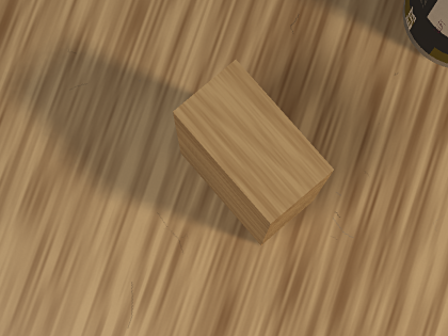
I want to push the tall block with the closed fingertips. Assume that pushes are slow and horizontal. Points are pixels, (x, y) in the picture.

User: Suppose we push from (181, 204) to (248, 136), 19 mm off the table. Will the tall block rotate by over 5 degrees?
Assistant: Yes
